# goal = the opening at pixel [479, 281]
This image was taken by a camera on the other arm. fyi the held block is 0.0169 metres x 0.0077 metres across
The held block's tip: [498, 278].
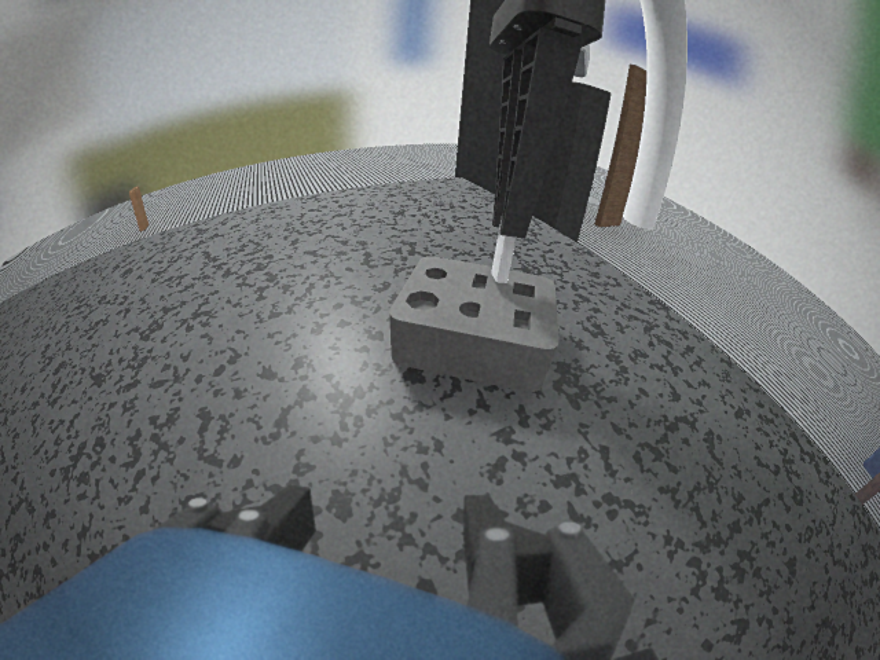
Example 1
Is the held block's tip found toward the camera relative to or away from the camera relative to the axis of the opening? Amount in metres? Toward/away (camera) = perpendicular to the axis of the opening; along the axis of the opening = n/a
Toward, 0.0006 m
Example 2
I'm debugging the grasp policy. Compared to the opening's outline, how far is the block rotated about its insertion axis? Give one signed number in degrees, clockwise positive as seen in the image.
-17°
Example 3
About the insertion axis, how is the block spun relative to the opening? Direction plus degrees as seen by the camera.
CCW 17°
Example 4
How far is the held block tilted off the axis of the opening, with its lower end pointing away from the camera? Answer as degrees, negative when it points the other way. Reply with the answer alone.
-10
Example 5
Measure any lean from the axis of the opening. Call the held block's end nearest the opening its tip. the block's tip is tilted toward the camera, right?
yes
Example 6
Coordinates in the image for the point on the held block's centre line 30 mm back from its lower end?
[506, 237]
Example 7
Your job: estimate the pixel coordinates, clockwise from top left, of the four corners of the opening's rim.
[475, 273], [488, 275], [484, 289], [471, 286]
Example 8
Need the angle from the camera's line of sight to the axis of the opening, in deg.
59 degrees
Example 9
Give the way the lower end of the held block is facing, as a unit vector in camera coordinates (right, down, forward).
[-0.12, 0.85, 0.51]
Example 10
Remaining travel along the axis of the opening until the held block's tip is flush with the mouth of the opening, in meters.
0.0049 m
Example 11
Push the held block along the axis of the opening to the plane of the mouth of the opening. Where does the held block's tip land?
[497, 284]
